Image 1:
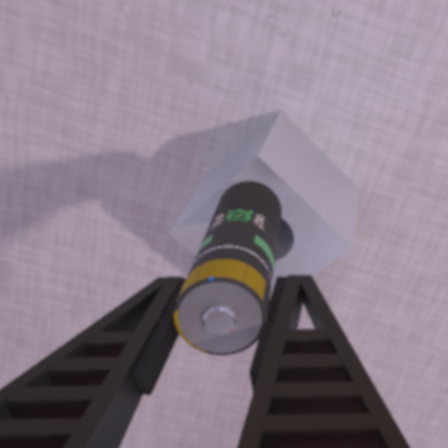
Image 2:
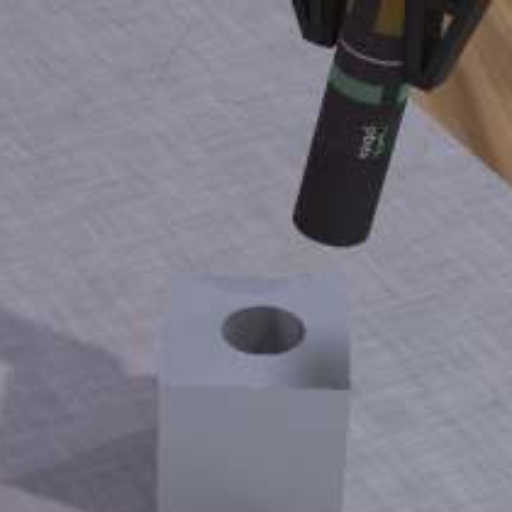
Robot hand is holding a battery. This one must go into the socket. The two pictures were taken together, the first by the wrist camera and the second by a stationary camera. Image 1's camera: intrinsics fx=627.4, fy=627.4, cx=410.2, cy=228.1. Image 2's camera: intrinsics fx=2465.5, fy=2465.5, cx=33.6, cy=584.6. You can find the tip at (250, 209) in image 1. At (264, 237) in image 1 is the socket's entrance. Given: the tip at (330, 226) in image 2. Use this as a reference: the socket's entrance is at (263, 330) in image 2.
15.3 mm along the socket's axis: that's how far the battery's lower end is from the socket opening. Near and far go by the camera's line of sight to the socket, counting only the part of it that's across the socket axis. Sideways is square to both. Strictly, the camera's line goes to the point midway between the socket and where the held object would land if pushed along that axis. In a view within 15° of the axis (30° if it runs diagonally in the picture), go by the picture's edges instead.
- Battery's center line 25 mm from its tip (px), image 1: (238, 253)
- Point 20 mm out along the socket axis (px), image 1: (249, 279)
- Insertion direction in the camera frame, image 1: [-0.02, -0.49, 0.87]
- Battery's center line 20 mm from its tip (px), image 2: (356, 131)
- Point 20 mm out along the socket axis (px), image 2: (267, 238)
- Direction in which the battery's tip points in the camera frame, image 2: [-0.15, 0.74, 0.65]
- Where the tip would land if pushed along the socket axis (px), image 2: (326, 295)
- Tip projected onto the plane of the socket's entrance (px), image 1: (262, 181)
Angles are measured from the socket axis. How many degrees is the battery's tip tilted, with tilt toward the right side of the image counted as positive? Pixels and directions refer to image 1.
-3.2°
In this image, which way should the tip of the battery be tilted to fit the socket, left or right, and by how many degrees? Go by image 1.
Right, 3.2 degrees
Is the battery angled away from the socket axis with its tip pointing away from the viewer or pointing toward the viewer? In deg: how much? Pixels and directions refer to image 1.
9.6° away
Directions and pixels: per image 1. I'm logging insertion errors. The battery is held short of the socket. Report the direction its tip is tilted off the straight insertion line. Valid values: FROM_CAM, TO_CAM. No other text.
FROM_CAM
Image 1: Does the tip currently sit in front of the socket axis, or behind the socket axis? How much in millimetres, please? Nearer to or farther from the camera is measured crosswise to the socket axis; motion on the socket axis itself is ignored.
15 mm in front
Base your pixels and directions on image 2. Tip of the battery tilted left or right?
Left
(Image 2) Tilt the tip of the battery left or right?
Right
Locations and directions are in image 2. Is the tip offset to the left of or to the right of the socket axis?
Right
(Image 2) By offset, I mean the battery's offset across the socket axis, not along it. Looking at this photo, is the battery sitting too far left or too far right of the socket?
It's sitting too far right.
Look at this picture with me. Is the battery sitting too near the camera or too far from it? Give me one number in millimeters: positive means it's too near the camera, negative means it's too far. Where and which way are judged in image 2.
-12 mm
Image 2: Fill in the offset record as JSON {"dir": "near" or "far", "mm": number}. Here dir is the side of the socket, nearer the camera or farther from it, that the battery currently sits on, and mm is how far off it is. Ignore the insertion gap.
{"dir": "far", "mm": 12}
